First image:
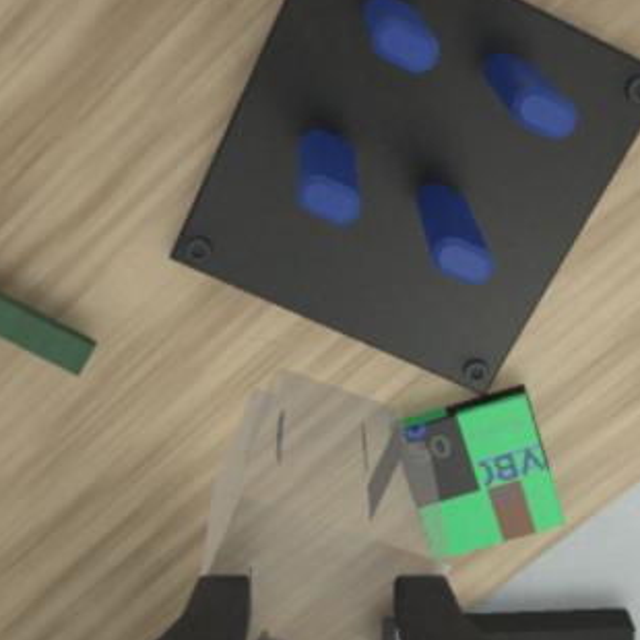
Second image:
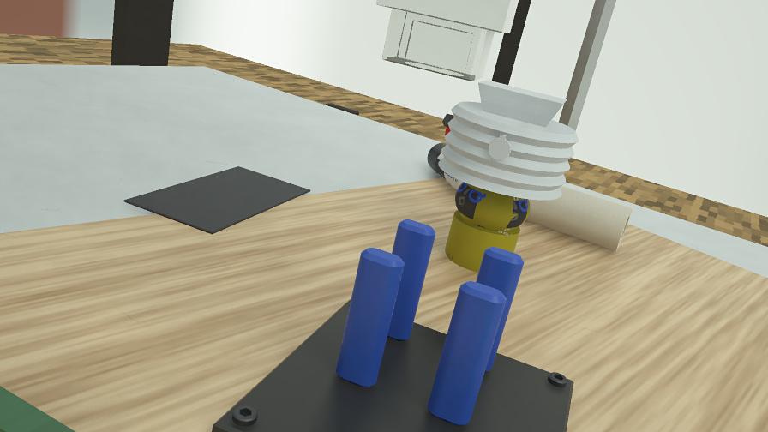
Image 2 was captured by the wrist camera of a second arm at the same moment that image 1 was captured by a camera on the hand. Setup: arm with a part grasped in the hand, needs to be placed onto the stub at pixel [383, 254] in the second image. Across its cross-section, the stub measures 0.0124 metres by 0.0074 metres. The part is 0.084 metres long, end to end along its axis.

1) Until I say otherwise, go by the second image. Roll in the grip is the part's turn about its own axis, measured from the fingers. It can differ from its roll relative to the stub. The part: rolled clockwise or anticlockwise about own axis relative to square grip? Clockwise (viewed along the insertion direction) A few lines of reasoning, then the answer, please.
Across its leading end, its midline runs from (390, 58) to (478, 79)
Square in the fingers, that would run from (388, 59) to (477, 77)
So it's rolled about 22° clockwise
So: Clockwise
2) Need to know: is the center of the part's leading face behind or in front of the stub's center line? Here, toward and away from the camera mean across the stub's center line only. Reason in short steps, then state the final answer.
The second image: leading end at (433, 68), stub at (383, 254)
The first image: leading end at (321, 429), stub at (329, 201)
Let g be the gap along the axis, d the offset away from the second image's camera, and s the offset to the right in the second image
s ≈ 1.8 mm
In the second image it looks 41.3 mm out along the axis: 0.93 g + 0.38 d = 41.3
In the first image it looks 33.9 mm out along the axis: 0.29 g - 0.94 d + 0.2 s = 33.9
Solving: g = 52.4 mm, d = -19.5 mm
So: In front
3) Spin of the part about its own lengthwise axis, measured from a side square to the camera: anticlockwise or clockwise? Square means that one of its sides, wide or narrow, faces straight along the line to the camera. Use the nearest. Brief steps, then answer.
Across its leading end, its midline runs from (390, 58) to (478, 79)
Square to the camera, that would run from (388, 58) to (479, 79)
So it's rolled about 11° clockwise
So: Clockwise
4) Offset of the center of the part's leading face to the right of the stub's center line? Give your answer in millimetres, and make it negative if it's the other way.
1.8
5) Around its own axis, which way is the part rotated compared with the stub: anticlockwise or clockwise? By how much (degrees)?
Anticlockwise, 4°
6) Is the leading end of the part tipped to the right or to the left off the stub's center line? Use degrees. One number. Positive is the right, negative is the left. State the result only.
0
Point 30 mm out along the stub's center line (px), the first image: (331, 254)
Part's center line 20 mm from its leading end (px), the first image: (322, 501)
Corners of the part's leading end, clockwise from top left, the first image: (276, 364), (402, 409), (364, 490), (241, 448)
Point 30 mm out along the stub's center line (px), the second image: (407, 148)
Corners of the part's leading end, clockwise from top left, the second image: (380, 59), (399, 57), (483, 77), (473, 82)
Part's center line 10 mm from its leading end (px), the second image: (444, 21)
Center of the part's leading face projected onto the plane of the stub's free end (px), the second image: (383, 286)
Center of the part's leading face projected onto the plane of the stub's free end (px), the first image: (320, 299)
